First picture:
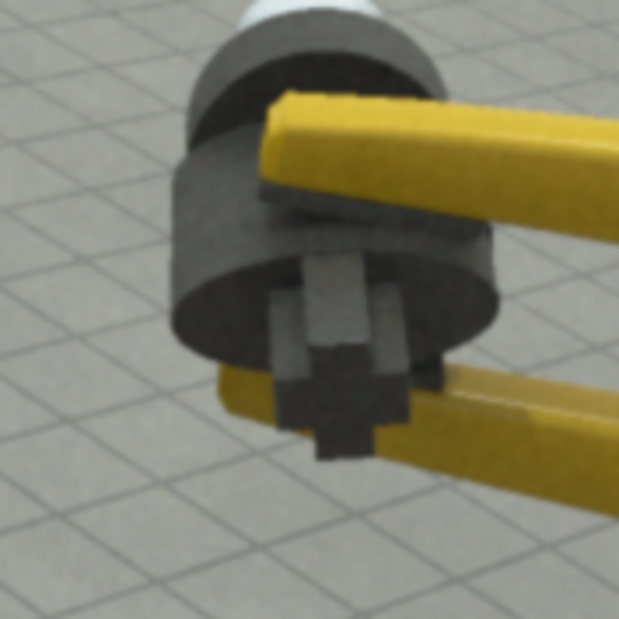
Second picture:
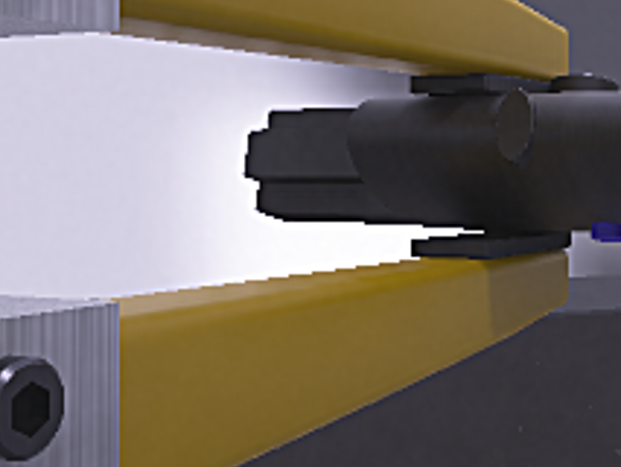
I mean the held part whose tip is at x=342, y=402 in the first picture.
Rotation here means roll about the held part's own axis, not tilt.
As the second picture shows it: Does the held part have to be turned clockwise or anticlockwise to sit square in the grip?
anticlockwise
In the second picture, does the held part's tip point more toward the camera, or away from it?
away
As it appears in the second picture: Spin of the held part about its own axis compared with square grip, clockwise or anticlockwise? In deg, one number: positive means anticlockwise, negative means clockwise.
-14
